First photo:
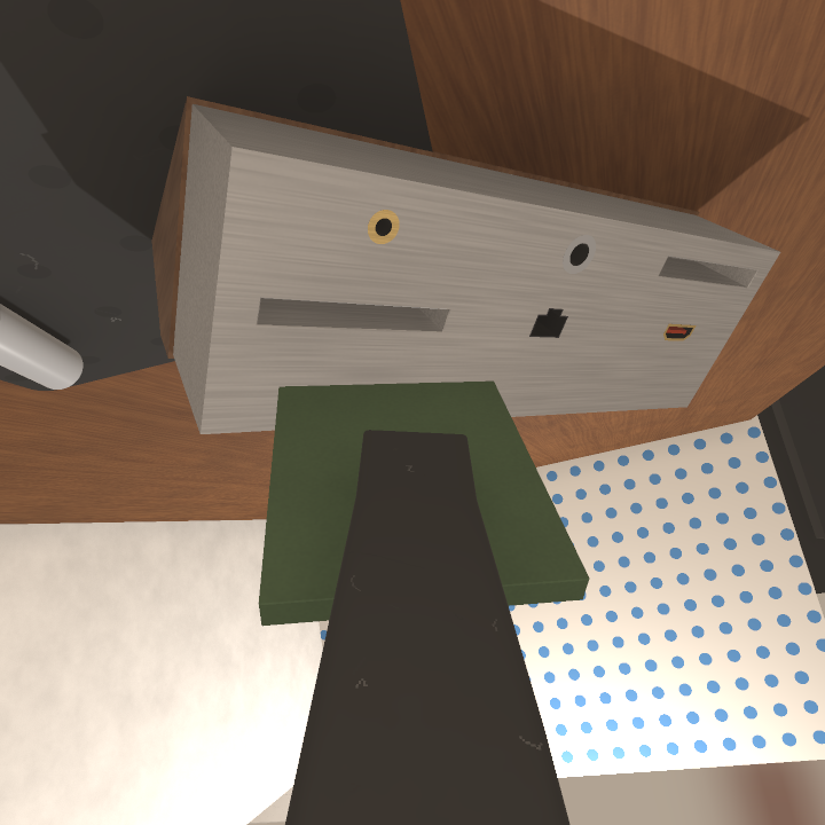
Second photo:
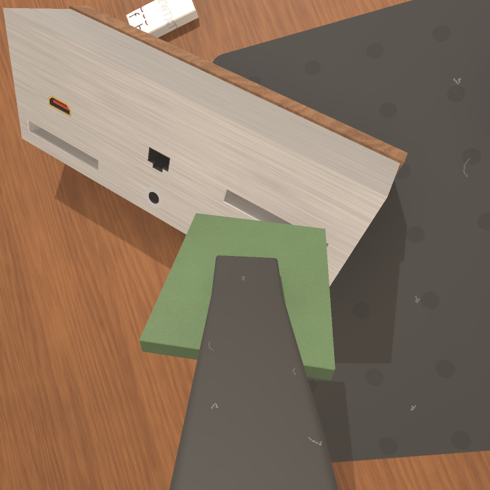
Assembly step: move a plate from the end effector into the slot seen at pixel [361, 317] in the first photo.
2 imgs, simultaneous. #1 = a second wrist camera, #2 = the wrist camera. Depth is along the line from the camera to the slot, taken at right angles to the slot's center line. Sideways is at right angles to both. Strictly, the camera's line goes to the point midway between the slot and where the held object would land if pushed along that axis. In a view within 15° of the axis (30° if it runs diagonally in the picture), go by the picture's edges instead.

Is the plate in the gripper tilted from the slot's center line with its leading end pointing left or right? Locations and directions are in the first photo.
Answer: right

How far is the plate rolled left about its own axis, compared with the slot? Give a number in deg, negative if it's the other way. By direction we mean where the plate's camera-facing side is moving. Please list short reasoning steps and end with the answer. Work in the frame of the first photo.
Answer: Across its leading end, its midline runs from [279, 395] to [492, 389]
Matched to the slot, that would run from [280, 374] to [486, 409]
So it's rolled about 13° left
So: +13

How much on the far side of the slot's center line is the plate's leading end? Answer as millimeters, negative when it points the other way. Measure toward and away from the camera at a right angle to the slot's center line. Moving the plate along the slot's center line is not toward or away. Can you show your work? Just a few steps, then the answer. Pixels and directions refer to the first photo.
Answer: The first photo: leading end at [388, 392], slot at [361, 317]
The second photo: leading end at [259, 225], slot at [273, 221]
Let g be the gap along the axis, d the offset away from the first photo's camera, and s the offset to the right in the first photo
s ≈ -6.5 mm
In the first photo it looks 17.6 mm out along the axis: 0.59 g + 0.81 d + 0.03 s = 17.6
In the second photo it looks 4.9 mm out along the axis: 0.58 g - 0.37 d + 0.72 s = 4.9
Solving: g = 20.8 mm, d = 6.8 mm
So: +6.8

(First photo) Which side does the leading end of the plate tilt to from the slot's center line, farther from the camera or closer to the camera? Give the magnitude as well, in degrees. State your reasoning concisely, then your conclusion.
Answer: Leading end at [388, 392]
10 mm back along its center line: [393, 416]
If it were straight, that would be at [407, 416]
The difference has a component of 7.4 px closer to the camera
At about 3.1 px/mm, that's 7.4 / 3.1 = 2.4 mm
Its tail end leans asin(2.4 / 10) = 14° that way, so its leading end points farther from the camera
So: farther, 14 degrees
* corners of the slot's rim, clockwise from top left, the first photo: [261, 298], [449, 310], [442, 332], [257, 325]
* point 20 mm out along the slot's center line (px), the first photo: [395, 356]
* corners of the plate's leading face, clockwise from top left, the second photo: [196, 212], [325, 228], [322, 238], [196, 223]
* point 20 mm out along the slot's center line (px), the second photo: [254, 243]
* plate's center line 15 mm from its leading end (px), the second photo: [255, 249]
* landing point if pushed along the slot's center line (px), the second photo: [279, 204]
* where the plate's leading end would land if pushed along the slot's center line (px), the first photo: [355, 349]
